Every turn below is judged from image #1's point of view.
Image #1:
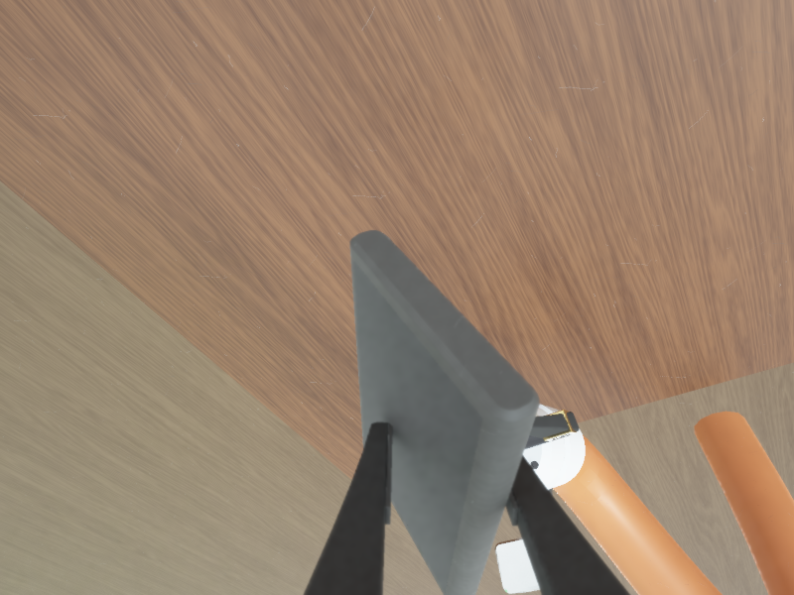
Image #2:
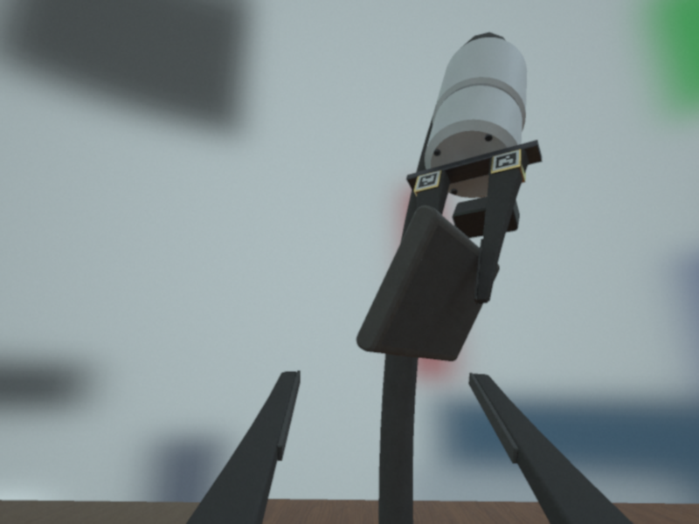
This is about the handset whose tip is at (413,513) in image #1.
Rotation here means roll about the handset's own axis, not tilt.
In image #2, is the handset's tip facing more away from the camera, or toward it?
Toward
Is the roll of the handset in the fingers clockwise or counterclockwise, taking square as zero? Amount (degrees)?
Counterclockwise, 30°
